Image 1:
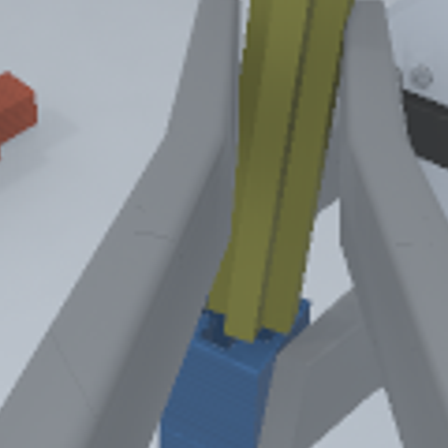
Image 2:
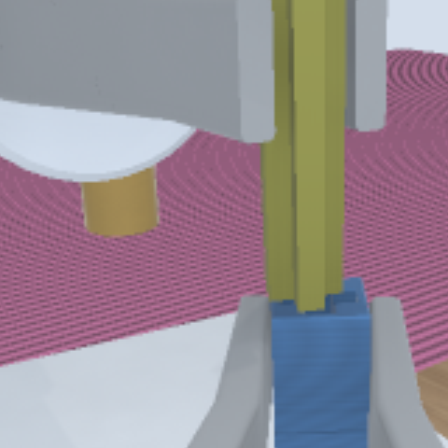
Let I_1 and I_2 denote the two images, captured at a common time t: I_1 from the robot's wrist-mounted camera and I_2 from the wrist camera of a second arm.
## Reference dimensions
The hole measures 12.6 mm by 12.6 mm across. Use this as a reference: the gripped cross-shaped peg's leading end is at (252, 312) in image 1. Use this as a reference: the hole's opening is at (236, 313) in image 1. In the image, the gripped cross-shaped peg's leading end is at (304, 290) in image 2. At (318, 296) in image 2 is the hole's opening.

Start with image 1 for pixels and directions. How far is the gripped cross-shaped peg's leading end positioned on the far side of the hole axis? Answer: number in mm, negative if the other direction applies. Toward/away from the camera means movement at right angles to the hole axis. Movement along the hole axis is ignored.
-1

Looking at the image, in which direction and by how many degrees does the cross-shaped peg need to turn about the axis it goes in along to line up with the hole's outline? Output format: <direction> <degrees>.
clockwise 9

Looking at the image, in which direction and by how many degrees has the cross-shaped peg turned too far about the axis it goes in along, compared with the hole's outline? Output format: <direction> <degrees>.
counterclockwise 9

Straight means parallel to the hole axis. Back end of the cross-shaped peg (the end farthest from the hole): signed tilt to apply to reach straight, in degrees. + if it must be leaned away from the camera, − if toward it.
-8°

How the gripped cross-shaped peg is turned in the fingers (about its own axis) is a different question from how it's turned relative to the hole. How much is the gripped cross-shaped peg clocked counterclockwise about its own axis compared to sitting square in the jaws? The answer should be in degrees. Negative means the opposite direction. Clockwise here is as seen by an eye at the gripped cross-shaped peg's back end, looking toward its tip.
-16

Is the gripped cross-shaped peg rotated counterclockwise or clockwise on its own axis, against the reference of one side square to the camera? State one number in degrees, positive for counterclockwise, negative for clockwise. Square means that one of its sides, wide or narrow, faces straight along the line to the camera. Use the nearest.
-13

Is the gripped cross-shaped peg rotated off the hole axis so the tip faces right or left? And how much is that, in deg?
left, 4°

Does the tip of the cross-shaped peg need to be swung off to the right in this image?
Yes.
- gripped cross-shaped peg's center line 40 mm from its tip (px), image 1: (291, 67)
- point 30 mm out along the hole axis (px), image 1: (245, 152)
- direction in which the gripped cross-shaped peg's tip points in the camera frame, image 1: [-0.13, 0.88, 0.45]
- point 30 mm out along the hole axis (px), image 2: (317, 118)
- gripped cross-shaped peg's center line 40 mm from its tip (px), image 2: (300, 54)
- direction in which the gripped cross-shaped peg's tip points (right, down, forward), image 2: [0.00, 0.83, 0.56]
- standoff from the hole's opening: 1 mm
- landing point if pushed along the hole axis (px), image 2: (304, 297)
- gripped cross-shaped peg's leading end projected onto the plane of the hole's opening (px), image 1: (251, 319)

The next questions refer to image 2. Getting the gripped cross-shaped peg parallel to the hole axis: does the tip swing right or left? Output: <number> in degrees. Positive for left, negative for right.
0

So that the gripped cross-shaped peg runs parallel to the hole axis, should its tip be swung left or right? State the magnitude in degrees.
0°
